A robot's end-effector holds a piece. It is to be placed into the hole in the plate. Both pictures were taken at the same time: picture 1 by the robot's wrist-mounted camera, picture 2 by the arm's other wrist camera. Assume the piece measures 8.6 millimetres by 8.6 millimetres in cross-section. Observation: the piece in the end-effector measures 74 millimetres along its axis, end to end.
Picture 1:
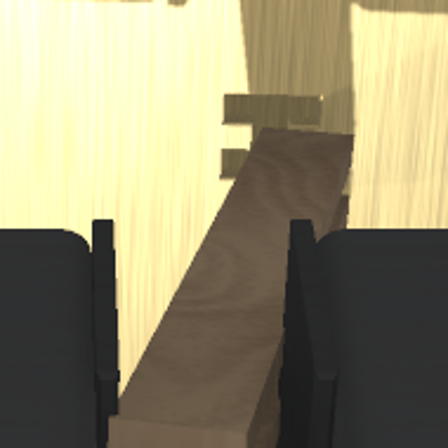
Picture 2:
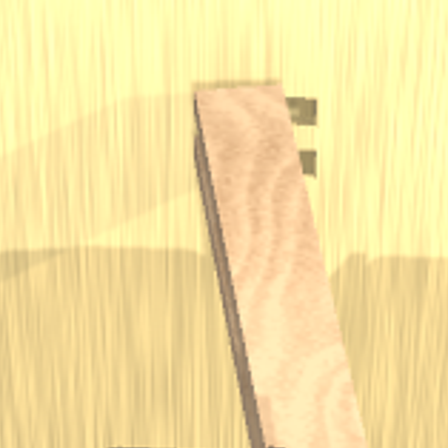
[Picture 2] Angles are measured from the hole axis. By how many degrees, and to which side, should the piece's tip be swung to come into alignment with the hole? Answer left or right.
9 degrees, right
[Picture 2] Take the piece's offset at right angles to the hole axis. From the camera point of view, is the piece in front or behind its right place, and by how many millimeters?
In front, 3 mm
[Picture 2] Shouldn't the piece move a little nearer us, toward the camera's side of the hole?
No
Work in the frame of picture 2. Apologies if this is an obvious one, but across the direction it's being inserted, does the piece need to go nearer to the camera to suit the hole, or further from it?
further
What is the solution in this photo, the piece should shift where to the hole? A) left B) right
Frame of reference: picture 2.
B
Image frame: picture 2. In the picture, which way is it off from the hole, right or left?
left
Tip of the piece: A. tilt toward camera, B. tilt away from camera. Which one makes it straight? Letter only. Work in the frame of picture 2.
B
